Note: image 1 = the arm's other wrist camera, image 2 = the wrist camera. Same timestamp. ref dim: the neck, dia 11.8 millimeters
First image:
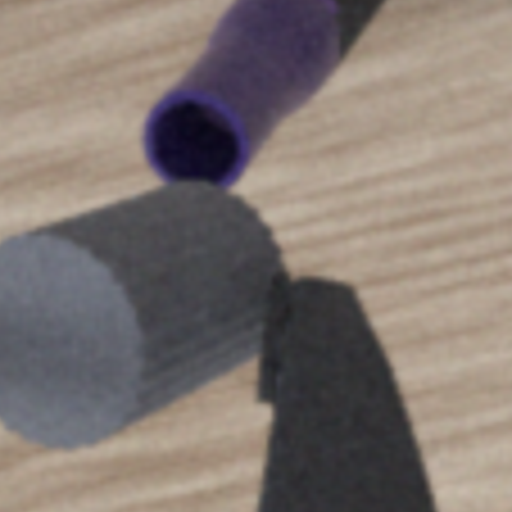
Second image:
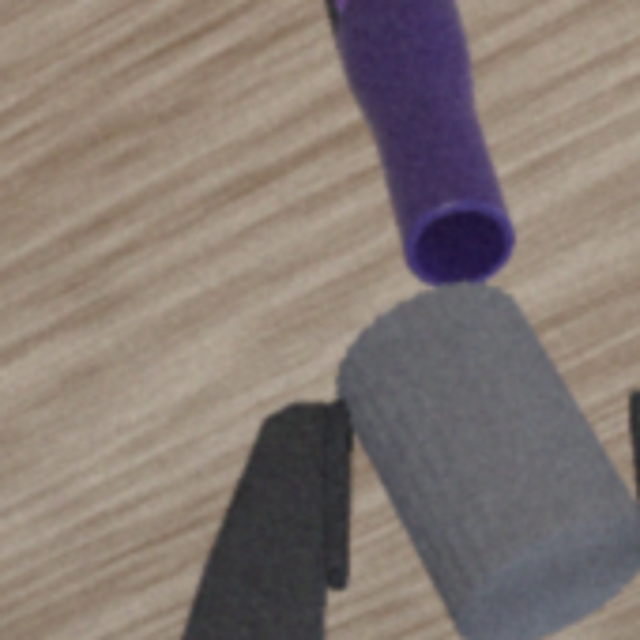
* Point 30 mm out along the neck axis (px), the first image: (103, 254)
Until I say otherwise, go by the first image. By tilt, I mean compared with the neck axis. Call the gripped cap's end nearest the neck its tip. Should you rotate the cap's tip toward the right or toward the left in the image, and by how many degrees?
Toward the left, 13°
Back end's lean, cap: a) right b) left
b
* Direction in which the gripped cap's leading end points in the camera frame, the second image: [-0.44, -0.80, 0.40]
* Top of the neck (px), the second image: (460, 247)
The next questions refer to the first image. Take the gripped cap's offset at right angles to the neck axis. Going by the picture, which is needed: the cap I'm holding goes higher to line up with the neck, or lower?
higher
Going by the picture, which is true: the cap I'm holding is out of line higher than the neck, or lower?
lower
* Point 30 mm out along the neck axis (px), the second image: (521, 461)
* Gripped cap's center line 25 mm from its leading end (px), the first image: (58, 338)
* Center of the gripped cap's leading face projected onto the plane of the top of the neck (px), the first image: (253, 202)
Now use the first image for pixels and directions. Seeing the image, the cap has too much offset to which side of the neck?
The right
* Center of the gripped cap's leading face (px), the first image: (201, 277)
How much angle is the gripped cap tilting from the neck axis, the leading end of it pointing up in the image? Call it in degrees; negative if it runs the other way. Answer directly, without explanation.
-10
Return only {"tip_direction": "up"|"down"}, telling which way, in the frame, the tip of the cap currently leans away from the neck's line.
{"tip_direction": "down"}
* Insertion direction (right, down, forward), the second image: [-0.23, -0.79, 0.58]
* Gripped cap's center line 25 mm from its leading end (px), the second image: (548, 569)
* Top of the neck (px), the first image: (194, 144)
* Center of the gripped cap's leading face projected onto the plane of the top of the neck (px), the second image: (393, 214)
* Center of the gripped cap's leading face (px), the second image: (429, 354)
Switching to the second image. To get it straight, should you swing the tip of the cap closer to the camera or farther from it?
farther
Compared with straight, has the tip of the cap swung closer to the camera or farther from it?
closer
